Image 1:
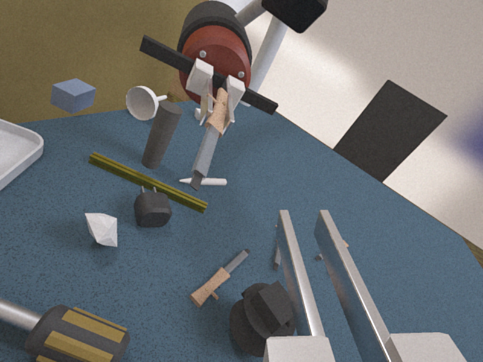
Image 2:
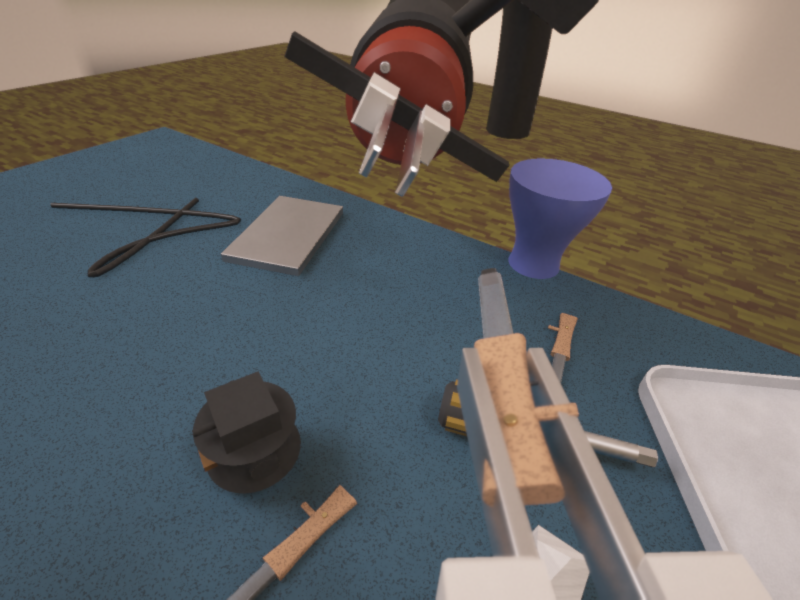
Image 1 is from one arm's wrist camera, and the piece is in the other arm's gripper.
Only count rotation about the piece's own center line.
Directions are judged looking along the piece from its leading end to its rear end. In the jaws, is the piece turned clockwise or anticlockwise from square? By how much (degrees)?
17.2° clockwise

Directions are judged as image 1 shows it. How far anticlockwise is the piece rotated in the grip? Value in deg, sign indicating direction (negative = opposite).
-17.2
